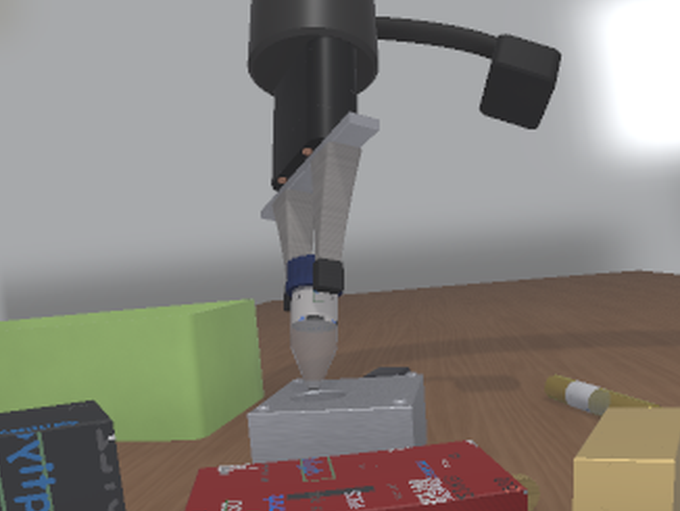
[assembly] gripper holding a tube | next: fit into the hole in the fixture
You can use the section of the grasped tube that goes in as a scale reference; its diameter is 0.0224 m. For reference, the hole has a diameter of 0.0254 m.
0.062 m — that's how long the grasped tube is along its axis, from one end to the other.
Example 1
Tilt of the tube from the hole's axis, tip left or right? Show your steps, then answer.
Tip at (313, 389)
30 mm back along its center line: (314, 327)
If it were straight, that would be at (307, 325)
The difference has a component of 6.5 px right
At about 2.11 px/mm, that's 6.5 / 2.11 = 3.1 mm
Its top leans asin(3.1 / 30) = 6° that way, so its tip points left
=> left
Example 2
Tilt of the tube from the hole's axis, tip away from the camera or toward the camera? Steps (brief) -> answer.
If it were straight, the tube would be seen about 80° from end-on
It's seen about 101° from end-on
Its top leans 101 - 80 = 21° away from the camera, so its tip points toward the camera
=> toward
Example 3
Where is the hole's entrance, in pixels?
(318, 395)
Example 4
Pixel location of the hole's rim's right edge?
(345, 393)
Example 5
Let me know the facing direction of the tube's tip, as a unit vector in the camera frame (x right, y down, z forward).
[-0.03, 0.96, -0.28]
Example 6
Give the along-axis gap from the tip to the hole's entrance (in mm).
2.7
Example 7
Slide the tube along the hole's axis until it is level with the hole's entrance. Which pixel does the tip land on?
(313, 394)
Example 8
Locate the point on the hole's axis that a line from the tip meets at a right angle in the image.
(318, 390)
